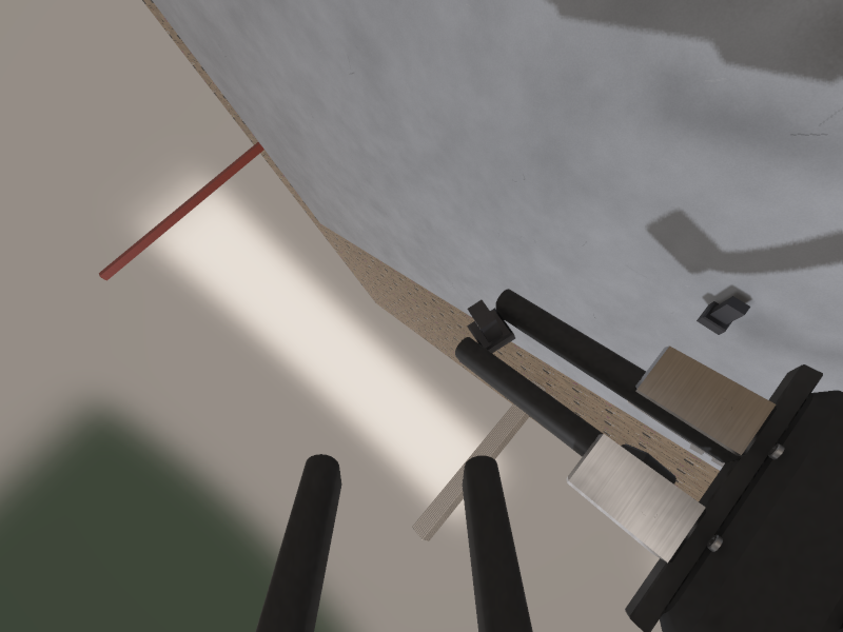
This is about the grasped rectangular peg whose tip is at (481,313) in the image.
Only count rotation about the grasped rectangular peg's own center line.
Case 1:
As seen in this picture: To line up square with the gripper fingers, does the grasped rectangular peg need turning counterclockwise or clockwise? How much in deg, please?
20 degrees counterclockwise
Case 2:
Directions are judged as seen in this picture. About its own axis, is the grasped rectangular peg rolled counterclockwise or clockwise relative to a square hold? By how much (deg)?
20 degrees clockwise
